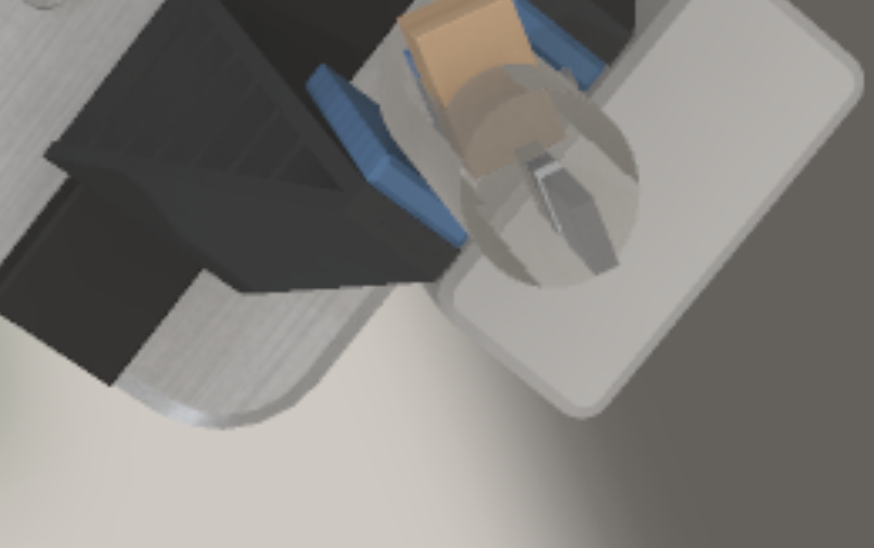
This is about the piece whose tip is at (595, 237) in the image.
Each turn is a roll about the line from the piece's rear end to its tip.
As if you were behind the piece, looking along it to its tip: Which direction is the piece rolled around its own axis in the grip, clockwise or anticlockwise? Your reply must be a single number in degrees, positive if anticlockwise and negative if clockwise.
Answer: 29

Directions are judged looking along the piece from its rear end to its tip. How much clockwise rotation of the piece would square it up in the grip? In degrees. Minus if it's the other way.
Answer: 29

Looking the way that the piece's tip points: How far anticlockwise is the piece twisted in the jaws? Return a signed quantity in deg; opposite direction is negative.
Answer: 29

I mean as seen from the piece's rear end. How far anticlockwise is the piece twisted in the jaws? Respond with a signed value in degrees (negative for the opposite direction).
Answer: 29
